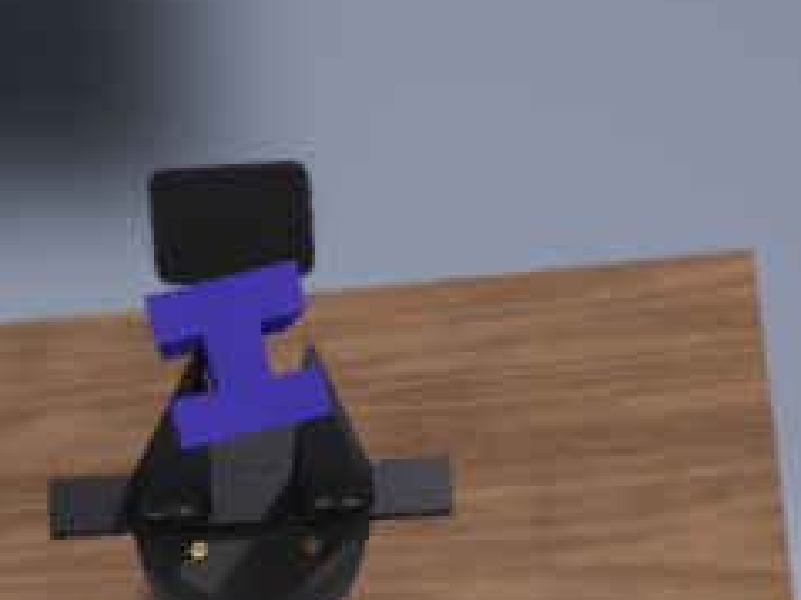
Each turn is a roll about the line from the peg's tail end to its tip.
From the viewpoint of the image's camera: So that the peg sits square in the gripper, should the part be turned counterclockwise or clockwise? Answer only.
clockwise
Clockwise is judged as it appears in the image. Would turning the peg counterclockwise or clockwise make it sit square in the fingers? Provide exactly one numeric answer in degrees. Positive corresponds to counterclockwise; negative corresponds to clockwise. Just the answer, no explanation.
-10
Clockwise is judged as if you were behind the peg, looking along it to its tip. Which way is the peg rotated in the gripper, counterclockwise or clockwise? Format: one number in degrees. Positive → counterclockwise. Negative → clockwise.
-10
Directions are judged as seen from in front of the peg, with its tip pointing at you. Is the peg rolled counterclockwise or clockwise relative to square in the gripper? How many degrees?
counterclockwise, 10°
